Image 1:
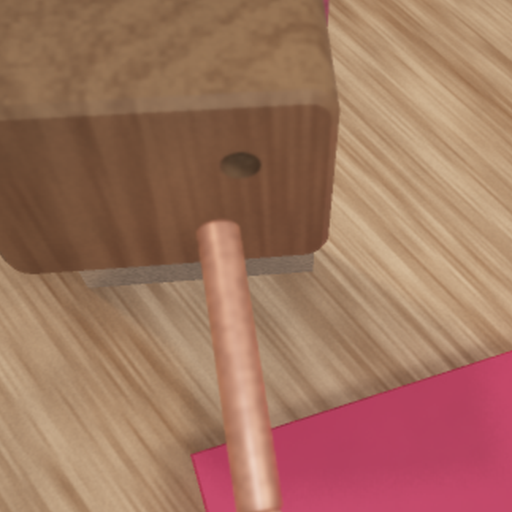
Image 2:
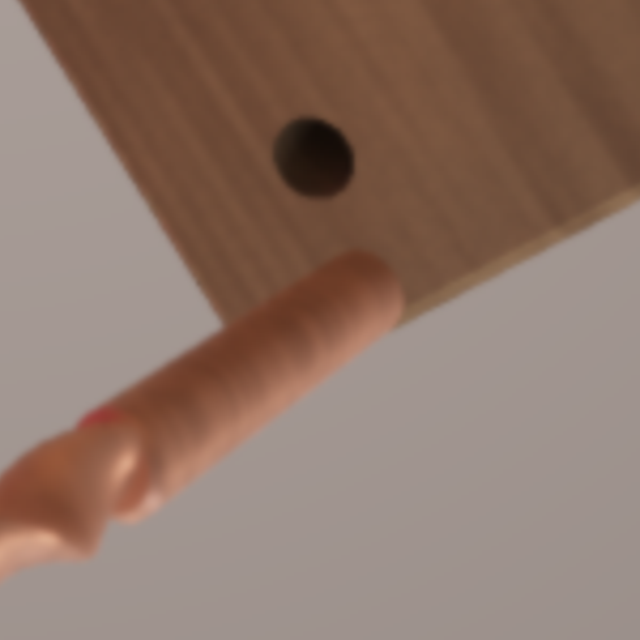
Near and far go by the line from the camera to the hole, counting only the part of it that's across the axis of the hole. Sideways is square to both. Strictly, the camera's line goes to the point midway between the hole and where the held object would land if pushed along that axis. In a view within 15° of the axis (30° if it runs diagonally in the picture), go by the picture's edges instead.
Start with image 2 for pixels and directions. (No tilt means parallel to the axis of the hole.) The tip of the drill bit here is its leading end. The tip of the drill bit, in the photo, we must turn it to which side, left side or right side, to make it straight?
left
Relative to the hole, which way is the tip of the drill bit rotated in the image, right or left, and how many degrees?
Right, 11.6 degrees
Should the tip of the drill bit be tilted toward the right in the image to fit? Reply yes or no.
no
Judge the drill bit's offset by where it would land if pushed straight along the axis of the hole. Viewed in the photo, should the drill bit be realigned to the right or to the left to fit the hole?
Left
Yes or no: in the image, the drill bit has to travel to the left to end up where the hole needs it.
Yes
